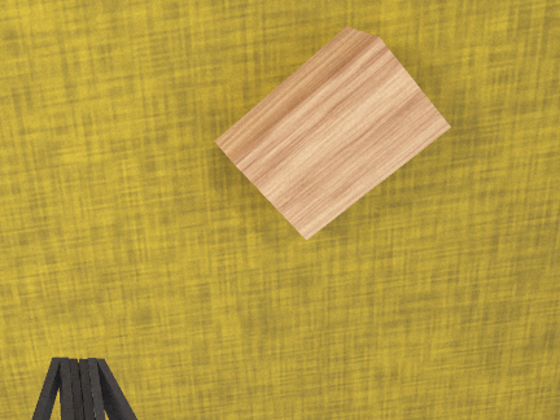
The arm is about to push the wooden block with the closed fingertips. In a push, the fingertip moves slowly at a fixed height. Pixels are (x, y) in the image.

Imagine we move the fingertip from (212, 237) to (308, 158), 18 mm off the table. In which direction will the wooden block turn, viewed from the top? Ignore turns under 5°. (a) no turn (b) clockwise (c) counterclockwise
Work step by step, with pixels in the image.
In the image, it goes mostly right.
The center of mass is at (326, 134). Projected to the push's height, it's at (331, 138).
The push's line passes through the center of mass.
Pushing right, through the center of mass, slides it with almost no turn.
Answer: a
